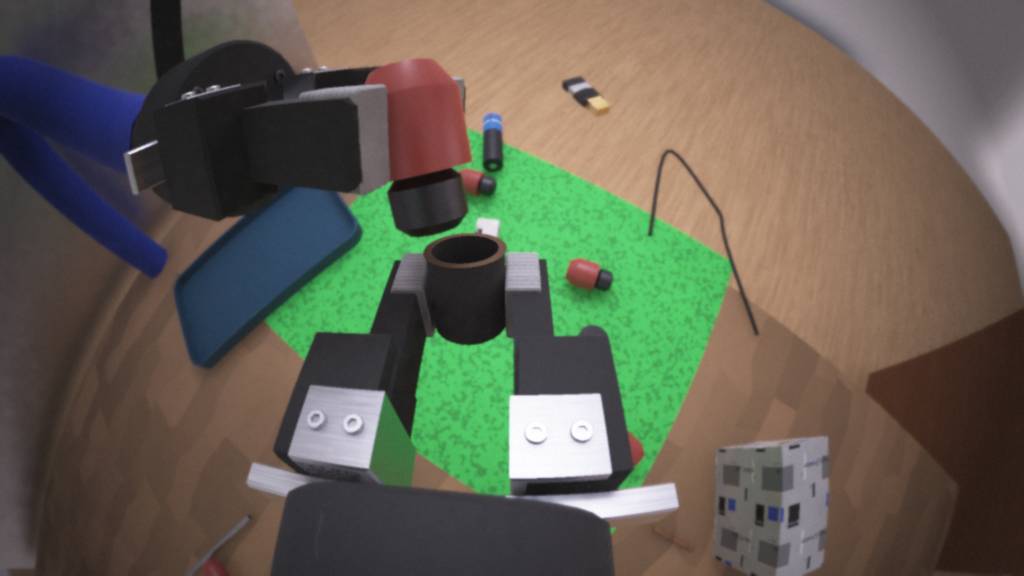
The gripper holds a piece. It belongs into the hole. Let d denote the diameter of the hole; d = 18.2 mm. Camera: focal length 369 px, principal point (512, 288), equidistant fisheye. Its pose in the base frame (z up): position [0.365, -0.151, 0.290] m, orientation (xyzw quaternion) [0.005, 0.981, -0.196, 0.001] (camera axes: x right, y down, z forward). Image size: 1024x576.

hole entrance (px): (464, 248)
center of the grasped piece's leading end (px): (434, 228)
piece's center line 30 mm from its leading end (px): (408, 104)
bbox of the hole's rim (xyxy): [431, 235, 498, 263]
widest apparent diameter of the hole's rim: 67 px
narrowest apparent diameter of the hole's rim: 28 px
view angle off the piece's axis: 78 degrees
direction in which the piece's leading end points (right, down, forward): [0.16, 0.90, 0.40]
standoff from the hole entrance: 9 mm
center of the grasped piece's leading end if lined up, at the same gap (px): (462, 215)
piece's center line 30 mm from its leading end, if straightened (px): (424, 101)
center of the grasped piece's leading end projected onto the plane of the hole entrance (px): (438, 264)
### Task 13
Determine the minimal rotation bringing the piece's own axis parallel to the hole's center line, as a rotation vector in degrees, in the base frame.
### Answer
[-7, -7, -5]
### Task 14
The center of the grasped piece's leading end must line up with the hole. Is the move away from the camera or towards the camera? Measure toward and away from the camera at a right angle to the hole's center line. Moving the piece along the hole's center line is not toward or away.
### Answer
away
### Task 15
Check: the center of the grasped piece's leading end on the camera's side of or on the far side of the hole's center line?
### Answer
camera's side
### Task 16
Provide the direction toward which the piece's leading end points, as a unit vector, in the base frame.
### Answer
[-0.15, 0.68, -0.72]
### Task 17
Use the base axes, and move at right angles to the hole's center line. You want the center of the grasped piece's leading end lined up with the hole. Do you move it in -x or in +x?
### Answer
-x
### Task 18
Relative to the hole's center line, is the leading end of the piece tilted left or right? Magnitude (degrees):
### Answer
right, 7 degrees
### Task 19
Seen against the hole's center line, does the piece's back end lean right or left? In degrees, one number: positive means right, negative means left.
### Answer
-7
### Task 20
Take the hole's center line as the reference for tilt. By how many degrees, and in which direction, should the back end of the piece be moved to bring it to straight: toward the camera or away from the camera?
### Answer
8°, toward the camera
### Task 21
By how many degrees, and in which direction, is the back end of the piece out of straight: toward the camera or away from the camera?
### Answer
8°, away from the camera
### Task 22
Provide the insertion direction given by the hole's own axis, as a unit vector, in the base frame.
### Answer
[0.00, 0.60, -0.80]
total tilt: 11 degrees
